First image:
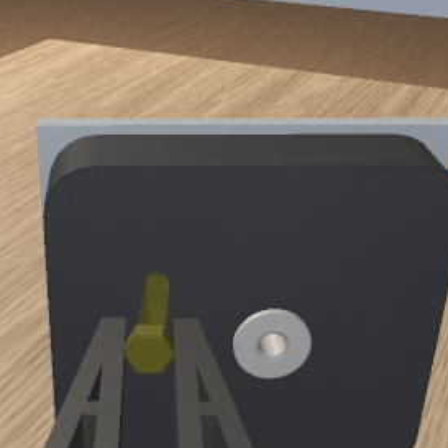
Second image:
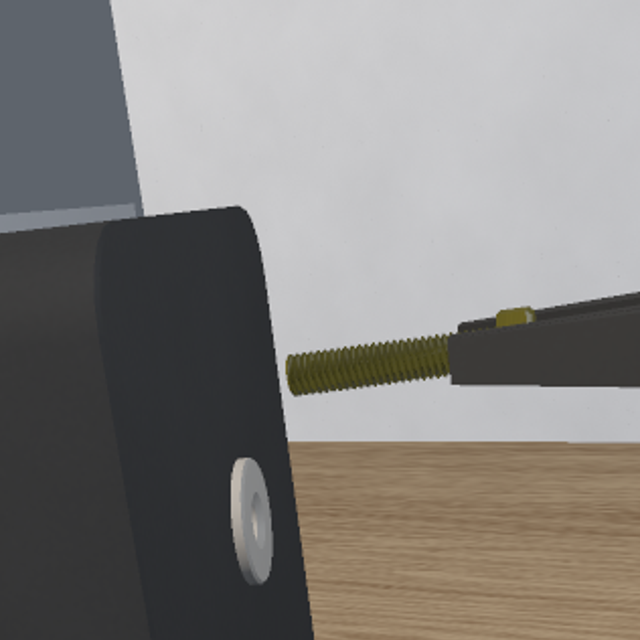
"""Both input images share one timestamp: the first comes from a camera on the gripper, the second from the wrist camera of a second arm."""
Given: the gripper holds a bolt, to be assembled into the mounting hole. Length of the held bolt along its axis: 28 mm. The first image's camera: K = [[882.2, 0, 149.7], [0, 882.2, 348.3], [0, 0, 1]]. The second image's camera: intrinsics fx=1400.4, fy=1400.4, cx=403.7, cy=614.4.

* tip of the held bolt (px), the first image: (156, 284)
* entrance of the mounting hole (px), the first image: (272, 347)
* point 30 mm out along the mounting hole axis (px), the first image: (295, 428)
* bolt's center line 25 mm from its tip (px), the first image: (149, 346)
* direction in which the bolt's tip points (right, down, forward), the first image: [0.06, -0.49, 0.87]
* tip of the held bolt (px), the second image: (291, 375)
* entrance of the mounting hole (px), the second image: (258, 520)
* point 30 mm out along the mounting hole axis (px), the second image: (474, 501)
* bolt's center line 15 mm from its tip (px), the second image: (419, 358)
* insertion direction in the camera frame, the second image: [-0.99, 0.08, 0.12]
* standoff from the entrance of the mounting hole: 12 mm
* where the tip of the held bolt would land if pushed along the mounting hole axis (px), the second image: (188, 386)
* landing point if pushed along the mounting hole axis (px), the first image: (154, 256)
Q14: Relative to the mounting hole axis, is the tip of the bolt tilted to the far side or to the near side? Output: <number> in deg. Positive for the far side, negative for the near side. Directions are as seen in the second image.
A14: 5
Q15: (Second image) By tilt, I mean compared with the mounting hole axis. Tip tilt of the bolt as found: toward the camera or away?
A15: As found, the tip is tilted 5° away from the camera.
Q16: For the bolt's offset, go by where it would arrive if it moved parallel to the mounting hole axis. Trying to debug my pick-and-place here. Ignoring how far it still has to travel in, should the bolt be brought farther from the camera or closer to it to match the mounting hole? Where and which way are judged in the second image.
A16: Farther
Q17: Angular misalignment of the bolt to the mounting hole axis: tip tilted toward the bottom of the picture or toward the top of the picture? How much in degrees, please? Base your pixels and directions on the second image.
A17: down, 1°
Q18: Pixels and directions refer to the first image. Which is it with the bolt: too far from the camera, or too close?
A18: Too close to the camera, 28 mm.
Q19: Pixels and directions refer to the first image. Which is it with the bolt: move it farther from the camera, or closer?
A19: Move it farther from the camera, 28 mm.
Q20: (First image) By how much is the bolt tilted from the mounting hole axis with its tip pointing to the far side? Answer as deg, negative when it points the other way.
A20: 3
